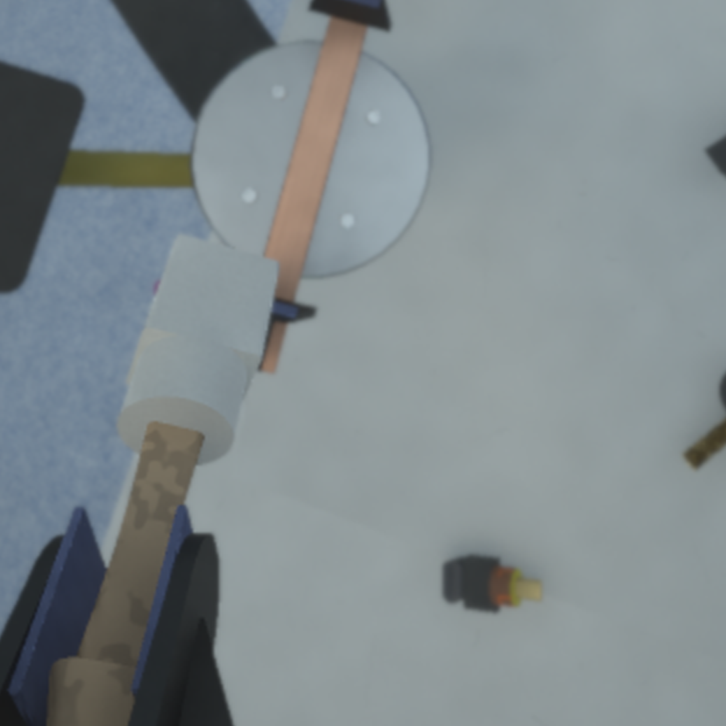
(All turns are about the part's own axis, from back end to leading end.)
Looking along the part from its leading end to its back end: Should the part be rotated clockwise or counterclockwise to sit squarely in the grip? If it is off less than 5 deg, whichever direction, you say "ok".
clockwise
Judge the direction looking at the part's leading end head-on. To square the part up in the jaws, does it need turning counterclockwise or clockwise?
clockwise
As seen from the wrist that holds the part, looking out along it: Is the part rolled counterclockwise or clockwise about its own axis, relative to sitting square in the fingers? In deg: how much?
clockwise, 22 deg
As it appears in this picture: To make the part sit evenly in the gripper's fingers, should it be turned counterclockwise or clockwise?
counterclockwise
